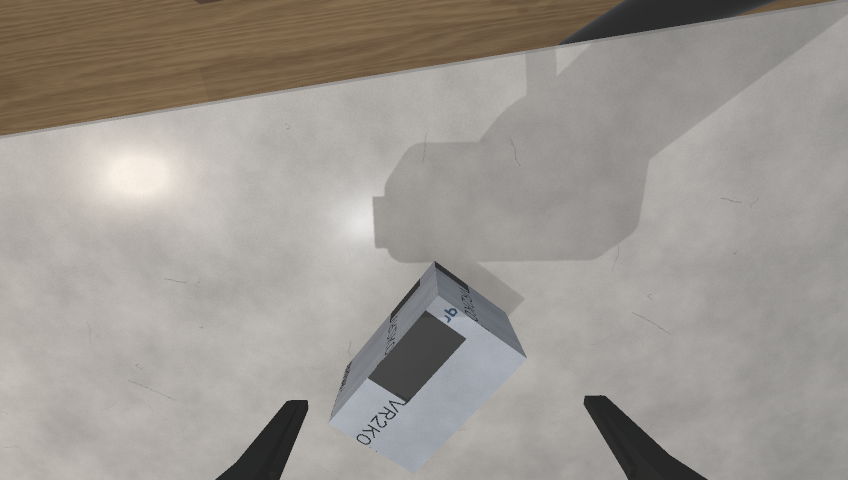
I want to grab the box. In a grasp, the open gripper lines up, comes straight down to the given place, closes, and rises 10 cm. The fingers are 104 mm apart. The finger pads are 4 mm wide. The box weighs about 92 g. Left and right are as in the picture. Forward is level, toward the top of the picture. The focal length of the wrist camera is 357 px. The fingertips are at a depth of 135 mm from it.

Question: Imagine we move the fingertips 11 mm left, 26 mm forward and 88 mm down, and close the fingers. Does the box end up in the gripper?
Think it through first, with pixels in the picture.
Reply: Open fingertips: (330, 259) and (505, 257)
Their height above the table: 28 mm
Way in: clear.
Between the pads: nothing. They close 9 mm to the side of it.
Answer: No

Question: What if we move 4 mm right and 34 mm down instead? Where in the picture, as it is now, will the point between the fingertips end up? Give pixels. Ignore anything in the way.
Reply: (450, 349)

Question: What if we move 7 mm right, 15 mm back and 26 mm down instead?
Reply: (457, 388)

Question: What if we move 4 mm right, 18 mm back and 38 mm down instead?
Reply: (448, 376)

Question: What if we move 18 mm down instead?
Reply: (443, 371)
